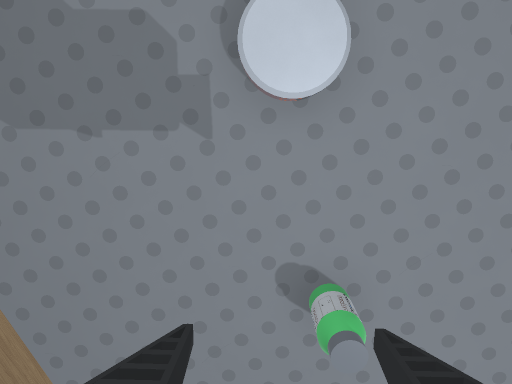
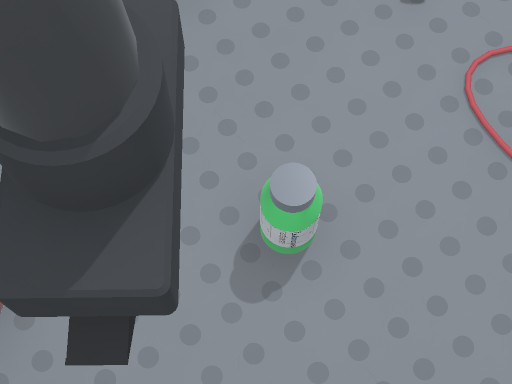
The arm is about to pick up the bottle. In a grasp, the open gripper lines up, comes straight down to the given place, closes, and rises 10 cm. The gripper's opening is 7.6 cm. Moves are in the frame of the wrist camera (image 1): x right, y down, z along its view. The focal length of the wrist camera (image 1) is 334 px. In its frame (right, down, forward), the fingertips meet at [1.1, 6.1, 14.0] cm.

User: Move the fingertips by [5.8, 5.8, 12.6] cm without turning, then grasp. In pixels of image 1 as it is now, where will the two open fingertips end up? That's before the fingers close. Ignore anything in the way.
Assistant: [295, 339] and [390, 341]

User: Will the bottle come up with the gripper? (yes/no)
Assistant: yes
